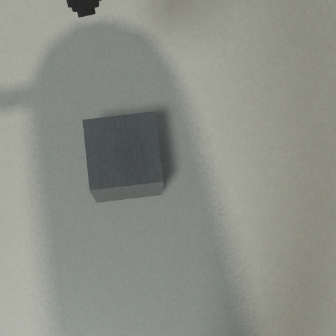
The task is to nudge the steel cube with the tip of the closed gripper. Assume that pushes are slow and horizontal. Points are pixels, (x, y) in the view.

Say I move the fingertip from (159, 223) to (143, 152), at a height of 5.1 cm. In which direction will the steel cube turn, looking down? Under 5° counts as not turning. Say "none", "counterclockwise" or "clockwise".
counterclockwise
